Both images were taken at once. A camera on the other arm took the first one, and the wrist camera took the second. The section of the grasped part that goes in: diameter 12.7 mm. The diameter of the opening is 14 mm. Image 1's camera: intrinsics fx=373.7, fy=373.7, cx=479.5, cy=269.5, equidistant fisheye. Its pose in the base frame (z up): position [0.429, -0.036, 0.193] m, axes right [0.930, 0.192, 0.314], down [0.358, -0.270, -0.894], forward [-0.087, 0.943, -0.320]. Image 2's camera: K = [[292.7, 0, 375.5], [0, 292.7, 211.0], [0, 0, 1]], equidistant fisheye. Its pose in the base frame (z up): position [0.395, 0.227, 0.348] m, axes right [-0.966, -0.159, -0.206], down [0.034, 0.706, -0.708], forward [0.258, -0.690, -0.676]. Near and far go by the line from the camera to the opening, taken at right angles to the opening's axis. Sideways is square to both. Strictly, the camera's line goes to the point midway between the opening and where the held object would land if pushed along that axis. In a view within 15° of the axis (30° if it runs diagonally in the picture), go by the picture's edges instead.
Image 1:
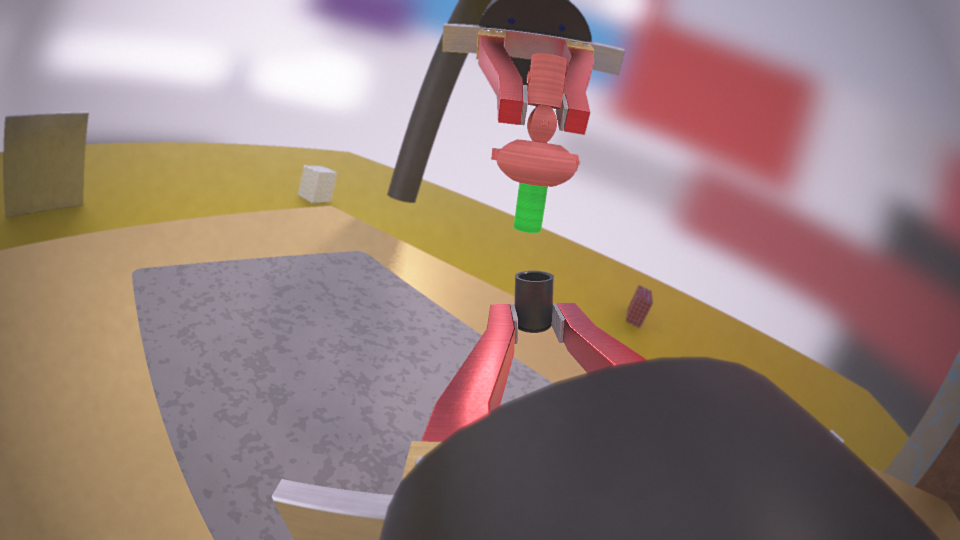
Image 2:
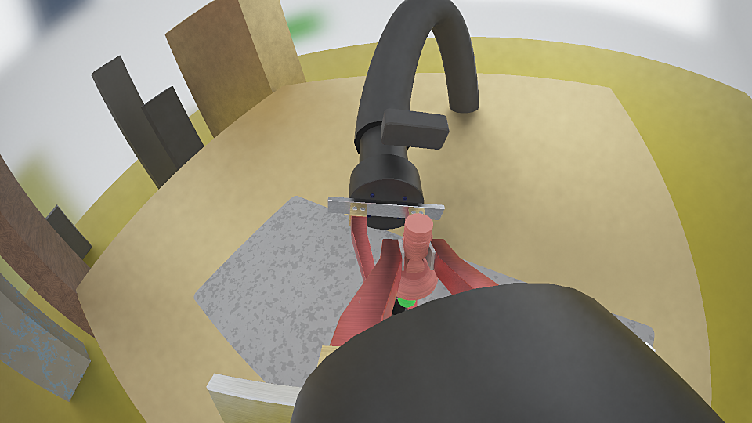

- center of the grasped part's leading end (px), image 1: (527, 229)
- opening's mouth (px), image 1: (534, 275)
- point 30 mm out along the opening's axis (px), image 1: (535, 209)
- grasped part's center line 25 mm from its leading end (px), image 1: (534, 174)
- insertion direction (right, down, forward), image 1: [0.01, 0.96, 0.27]
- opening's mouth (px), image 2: (396, 306)
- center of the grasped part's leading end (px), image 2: (406, 300)
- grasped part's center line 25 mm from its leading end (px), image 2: (410, 280)
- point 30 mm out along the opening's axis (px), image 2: (404, 289)
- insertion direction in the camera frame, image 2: [-0.13, 0.68, 0.72]
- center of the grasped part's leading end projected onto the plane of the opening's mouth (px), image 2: (401, 311)
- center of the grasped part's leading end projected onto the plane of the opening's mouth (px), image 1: (526, 273)
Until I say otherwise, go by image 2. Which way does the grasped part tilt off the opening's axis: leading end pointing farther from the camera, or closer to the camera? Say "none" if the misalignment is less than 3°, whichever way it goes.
none
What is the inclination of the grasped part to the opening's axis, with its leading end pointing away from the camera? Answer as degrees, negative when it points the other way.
-1.8
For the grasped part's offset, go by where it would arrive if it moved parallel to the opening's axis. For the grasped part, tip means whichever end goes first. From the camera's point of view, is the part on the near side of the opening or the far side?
The near side.
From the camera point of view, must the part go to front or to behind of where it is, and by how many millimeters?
To behind, 2.2 mm
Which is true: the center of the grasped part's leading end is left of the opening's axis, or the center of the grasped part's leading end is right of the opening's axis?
right
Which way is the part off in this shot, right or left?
It's off to the right.
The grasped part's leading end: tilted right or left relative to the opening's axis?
right
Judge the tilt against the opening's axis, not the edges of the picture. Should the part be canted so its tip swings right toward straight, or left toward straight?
Left
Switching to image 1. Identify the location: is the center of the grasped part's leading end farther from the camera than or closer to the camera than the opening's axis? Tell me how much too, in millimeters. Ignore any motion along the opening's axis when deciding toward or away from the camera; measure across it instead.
3.6 mm farther
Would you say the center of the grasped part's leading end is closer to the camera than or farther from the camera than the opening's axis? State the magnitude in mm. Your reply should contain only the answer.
3.6 mm farther
